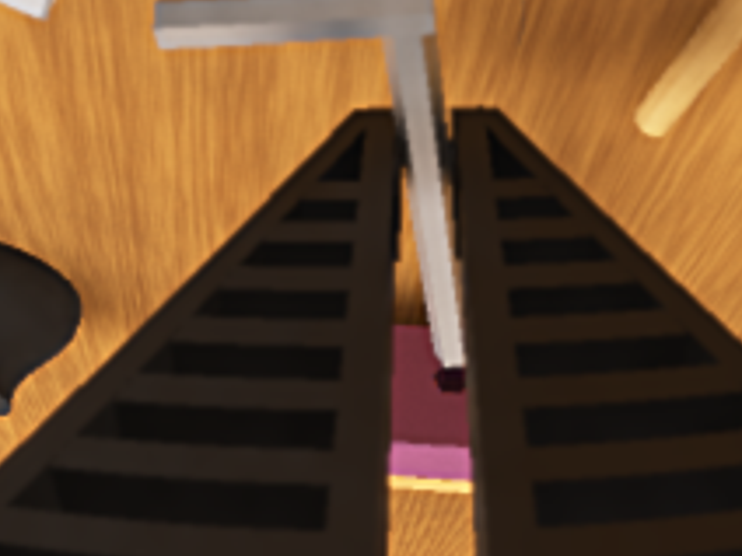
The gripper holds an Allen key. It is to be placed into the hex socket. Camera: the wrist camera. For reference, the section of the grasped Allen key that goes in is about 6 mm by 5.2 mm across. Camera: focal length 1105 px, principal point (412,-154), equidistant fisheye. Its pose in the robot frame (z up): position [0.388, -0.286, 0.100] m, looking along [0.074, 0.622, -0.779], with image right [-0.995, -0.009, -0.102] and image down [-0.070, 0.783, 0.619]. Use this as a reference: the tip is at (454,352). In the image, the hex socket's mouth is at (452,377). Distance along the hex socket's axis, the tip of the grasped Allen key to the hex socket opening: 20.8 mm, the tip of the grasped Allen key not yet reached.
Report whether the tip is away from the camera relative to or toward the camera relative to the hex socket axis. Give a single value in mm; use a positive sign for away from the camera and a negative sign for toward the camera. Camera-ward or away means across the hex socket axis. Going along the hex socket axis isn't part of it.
-5.0
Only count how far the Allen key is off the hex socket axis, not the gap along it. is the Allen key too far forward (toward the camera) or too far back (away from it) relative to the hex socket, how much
too far forward, 5.0 mm
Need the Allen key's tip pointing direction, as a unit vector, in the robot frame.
[-0.11, 0.99, 0.04]
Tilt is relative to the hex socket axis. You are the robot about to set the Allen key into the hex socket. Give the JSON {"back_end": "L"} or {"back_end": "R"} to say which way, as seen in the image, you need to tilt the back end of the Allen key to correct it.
{"back_end": "R"}
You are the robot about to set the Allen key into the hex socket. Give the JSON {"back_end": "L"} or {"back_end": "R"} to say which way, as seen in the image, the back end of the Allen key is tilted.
{"back_end": "L"}
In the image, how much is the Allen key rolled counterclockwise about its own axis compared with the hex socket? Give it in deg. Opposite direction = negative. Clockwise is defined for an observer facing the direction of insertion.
6
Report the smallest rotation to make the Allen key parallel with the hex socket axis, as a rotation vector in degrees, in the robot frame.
[-2, 0, -3]
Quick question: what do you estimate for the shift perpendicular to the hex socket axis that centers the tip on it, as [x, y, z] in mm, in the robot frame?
[0.9, 0.0, -5.0]
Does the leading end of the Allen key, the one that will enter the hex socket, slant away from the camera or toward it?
toward
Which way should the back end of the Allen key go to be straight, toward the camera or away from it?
Toward the camera, by 3°.
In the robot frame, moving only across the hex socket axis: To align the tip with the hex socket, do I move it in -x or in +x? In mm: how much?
+x, 0.9 mm
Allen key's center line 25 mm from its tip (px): (442,270)
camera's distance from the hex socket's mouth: 20.0 cm
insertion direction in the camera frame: [0.04, 0.79, 0.62]
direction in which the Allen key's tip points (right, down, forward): [0.09, 0.81, 0.58]
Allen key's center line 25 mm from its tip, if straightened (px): (452,277)
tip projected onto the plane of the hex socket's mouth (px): (455,402)
